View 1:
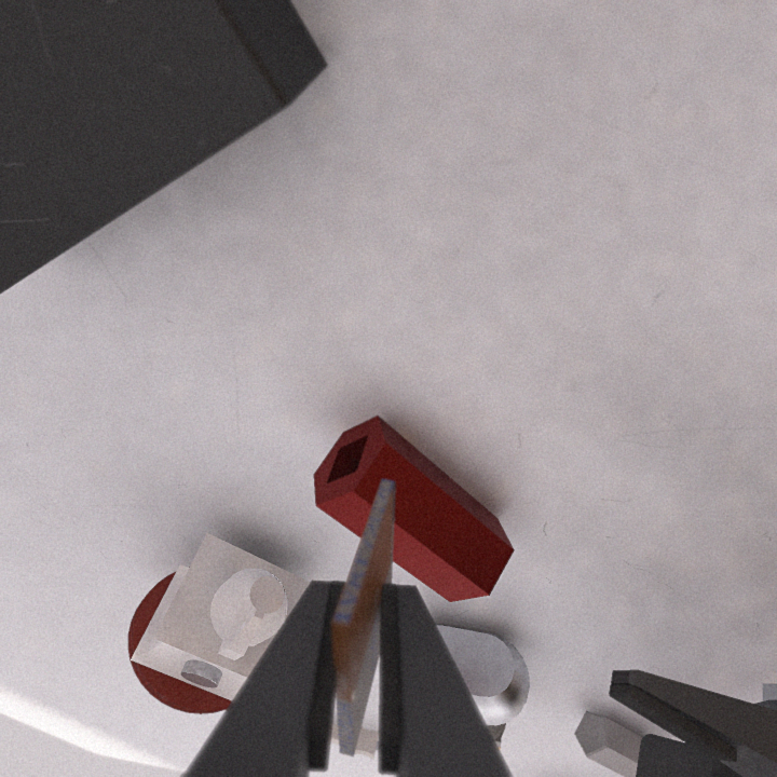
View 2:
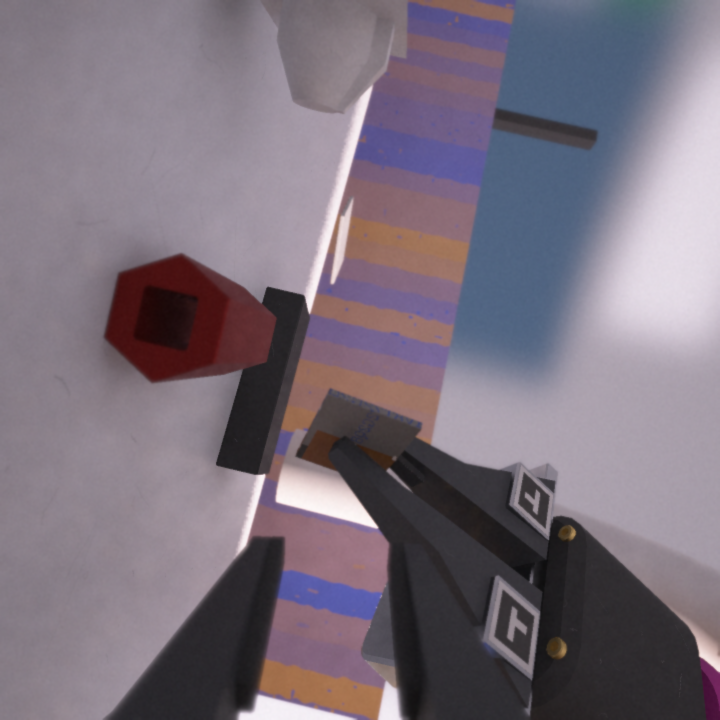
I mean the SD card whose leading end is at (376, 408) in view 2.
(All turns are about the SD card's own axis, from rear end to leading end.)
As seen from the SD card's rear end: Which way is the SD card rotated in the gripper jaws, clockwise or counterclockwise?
clockwise
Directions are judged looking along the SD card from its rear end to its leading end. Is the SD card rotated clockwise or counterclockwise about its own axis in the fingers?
clockwise
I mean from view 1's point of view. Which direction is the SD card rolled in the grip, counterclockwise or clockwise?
clockwise
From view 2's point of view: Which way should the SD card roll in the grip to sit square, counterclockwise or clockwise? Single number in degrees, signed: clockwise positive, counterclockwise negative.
12
